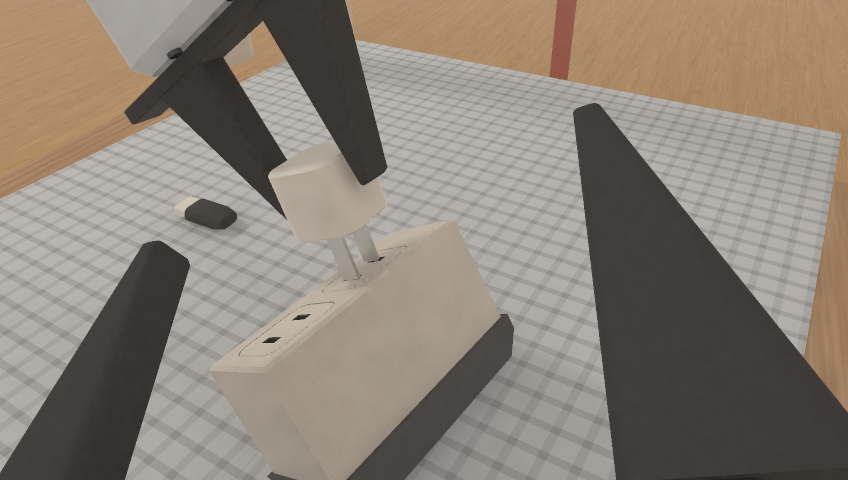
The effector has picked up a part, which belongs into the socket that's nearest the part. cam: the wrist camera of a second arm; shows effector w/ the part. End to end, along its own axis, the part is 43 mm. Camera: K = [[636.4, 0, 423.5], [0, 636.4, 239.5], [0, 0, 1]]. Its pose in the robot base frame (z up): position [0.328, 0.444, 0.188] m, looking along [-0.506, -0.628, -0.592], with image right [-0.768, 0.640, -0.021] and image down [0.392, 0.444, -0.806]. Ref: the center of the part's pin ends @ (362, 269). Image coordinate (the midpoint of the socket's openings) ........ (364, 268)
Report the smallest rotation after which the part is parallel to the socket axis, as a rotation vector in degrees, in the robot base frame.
[10, 2, 0]
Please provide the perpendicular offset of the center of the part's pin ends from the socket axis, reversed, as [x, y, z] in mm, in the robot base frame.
[-2.2, -2.7, -1.3]
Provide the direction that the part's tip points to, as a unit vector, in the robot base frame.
[-0.09, 0.36, -0.93]
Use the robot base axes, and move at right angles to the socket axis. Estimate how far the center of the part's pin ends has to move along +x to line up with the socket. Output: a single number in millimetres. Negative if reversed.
-2.2
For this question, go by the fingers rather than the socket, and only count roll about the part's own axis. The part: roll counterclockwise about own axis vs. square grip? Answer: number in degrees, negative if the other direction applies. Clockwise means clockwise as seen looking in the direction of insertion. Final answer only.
-1
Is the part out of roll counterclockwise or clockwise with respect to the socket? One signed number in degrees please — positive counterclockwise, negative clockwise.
11
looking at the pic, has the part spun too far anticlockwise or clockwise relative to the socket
anticlockwise
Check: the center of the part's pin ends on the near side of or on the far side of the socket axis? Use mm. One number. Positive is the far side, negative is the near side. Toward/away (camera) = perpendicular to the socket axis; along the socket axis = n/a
-3.7
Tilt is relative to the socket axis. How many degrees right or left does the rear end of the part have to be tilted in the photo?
5° left.
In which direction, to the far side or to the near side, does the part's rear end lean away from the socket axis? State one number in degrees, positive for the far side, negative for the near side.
-8
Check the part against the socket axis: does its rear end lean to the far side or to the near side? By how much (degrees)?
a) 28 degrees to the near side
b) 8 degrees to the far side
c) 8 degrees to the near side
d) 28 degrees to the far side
c
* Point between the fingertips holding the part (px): (338, 198)
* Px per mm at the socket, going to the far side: 0.7
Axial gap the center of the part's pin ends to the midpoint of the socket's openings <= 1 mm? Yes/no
Yes
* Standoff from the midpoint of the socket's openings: 0.9 mm
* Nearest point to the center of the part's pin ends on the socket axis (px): (363, 266)
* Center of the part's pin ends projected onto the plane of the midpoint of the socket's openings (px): (363, 272)
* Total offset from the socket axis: 3.8 mm
